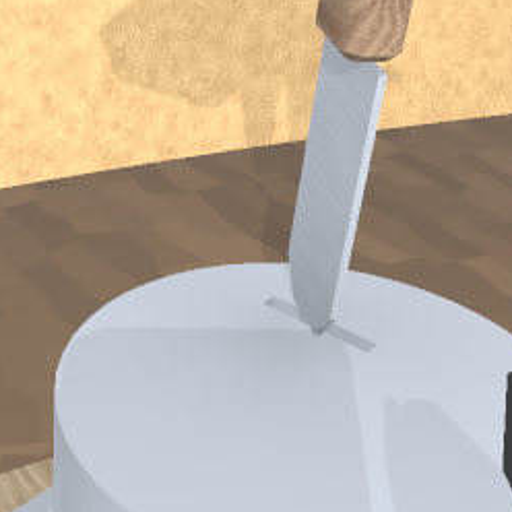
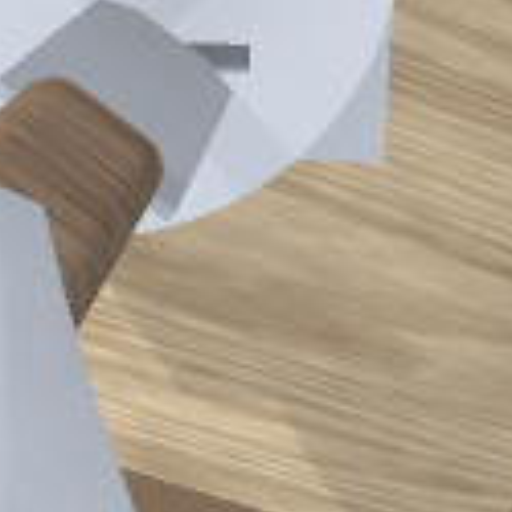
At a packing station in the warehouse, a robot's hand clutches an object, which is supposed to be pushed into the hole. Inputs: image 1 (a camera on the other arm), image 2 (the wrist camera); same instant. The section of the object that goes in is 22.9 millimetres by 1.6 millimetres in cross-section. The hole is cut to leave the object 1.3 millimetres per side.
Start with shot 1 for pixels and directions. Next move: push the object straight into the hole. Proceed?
No. Tilt the object's tail end 6 degrees away from the camera, pivoting on its leading end. Twist it 34 degrees counterclockwise, as seen from its tail end. Shift the object 3 mm right and 2 mm away from the camera. Then push it straight in.
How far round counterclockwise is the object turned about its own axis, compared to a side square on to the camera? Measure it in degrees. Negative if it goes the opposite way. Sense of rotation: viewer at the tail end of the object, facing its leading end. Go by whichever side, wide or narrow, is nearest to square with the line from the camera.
27
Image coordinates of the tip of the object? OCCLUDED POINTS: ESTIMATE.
[305, 316]
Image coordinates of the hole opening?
[319, 323]
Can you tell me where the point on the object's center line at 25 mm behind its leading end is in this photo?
[325, 211]
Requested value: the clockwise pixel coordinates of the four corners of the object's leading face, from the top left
[293, 298], [297, 297], [318, 335], [315, 336]
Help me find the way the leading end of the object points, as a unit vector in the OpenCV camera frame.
[-0.15, 0.75, 0.64]
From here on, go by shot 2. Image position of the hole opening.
[164, 55]
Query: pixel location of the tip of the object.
[172, 37]
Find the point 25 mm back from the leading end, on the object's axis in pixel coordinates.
[141, 76]
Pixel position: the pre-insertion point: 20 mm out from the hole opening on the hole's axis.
[150, 100]
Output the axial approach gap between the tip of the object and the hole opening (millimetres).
3
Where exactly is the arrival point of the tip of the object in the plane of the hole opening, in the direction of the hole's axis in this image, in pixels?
[174, 32]
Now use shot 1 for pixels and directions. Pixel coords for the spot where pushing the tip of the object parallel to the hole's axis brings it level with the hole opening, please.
[304, 327]
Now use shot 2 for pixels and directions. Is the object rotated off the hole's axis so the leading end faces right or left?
right
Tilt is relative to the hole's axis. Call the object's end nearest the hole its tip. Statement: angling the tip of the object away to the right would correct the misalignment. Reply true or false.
false
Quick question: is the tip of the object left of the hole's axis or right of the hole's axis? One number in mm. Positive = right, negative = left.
0
